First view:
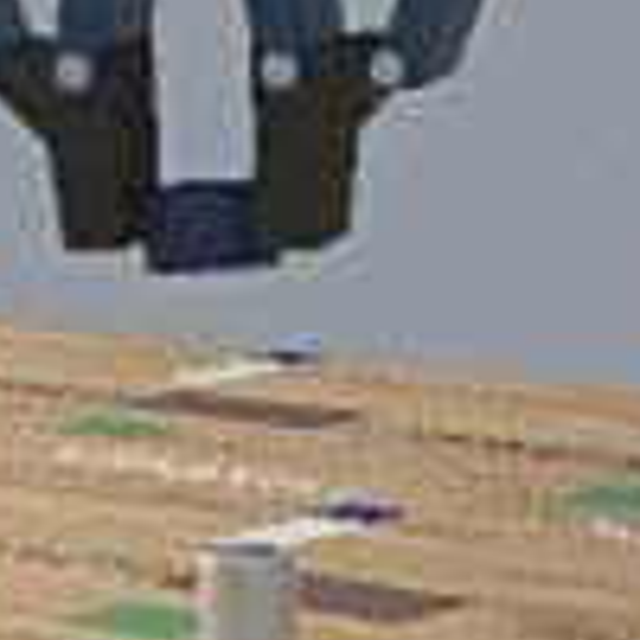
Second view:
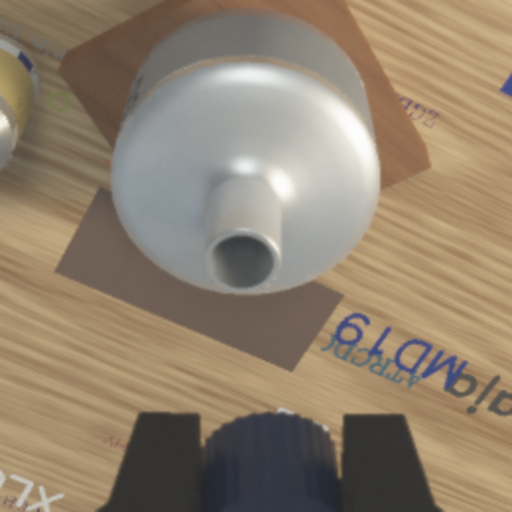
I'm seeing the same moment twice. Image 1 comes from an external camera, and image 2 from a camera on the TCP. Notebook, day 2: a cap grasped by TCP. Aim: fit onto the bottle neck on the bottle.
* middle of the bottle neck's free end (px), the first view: (246, 550)
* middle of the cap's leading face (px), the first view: (212, 270)
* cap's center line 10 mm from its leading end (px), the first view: (208, 199)
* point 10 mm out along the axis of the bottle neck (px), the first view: (243, 478)
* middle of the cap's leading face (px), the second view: (267, 455)
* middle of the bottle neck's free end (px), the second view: (241, 262)
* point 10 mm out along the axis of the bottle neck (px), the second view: (239, 298)
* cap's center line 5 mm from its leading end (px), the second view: (270, 487)
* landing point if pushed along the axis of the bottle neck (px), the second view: (268, 286)
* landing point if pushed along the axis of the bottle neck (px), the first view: (222, 542)
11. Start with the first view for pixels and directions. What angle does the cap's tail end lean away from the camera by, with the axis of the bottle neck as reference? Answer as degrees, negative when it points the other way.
10
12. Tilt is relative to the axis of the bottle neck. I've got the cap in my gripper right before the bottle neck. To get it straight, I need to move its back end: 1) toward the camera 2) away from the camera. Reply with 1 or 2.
1
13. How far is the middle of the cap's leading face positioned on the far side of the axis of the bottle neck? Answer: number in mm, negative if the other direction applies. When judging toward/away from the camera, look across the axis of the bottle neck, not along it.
6
